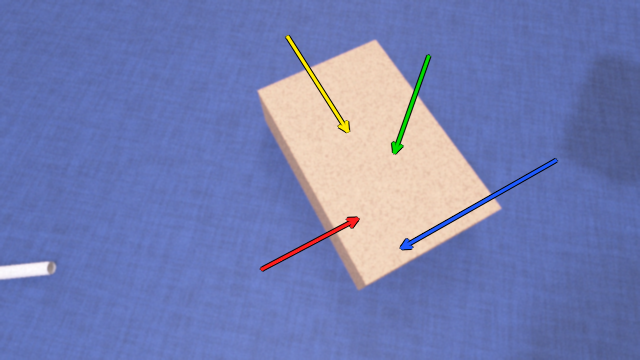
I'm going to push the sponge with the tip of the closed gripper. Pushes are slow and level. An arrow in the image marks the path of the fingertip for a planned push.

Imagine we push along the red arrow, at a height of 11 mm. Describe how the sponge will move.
It slides, and turns counterclockwise by about 25° (seen from above).

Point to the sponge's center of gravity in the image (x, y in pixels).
(367, 158)
